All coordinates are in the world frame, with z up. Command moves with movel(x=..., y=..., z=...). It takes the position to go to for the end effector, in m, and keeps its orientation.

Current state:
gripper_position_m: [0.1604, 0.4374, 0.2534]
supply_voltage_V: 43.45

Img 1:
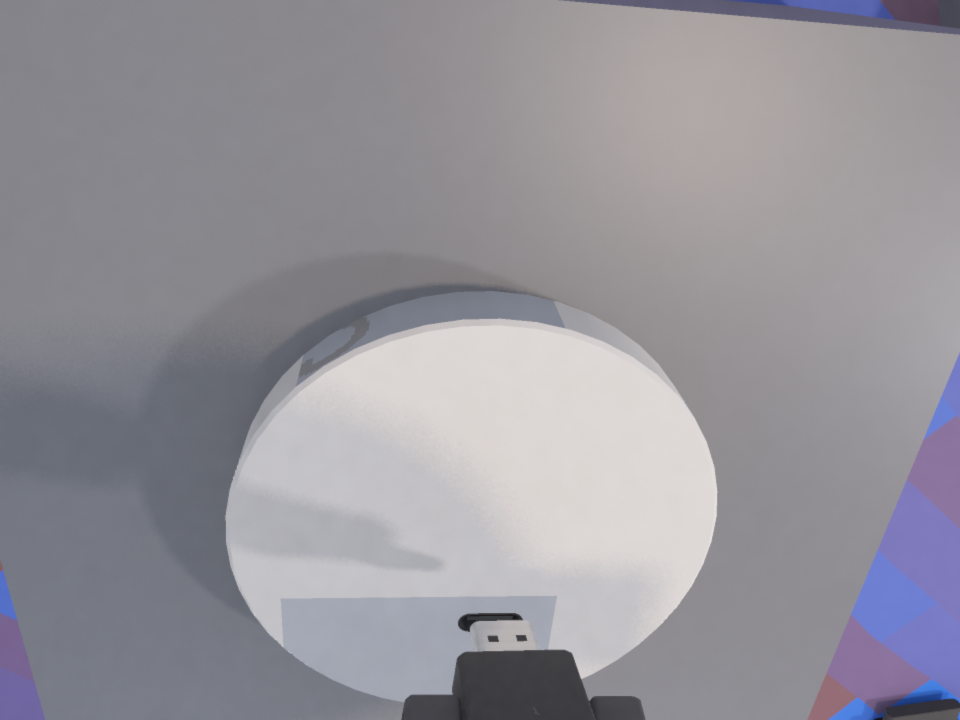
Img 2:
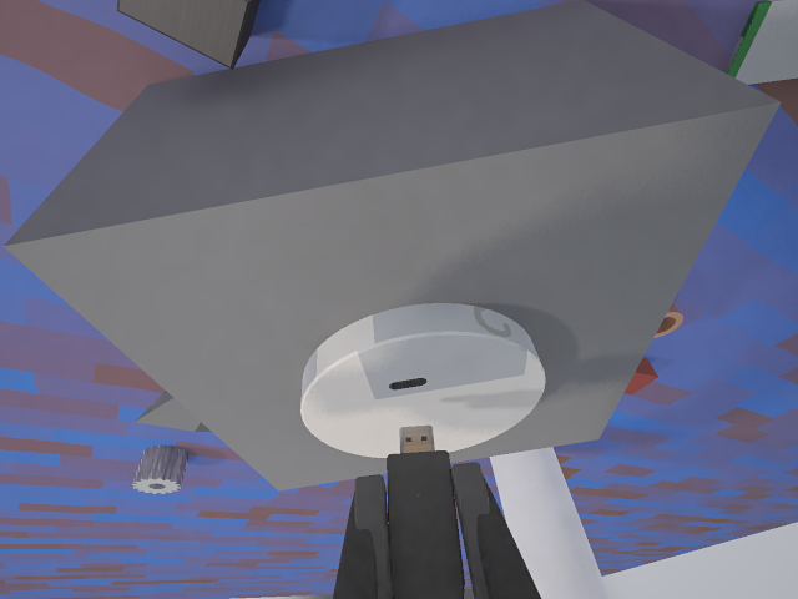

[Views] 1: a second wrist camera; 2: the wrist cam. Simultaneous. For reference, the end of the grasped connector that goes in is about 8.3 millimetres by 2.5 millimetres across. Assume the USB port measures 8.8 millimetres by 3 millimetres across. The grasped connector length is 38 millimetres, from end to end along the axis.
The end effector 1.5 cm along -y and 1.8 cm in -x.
movel(x=0.1424, y=0.4224, z=0.2534)
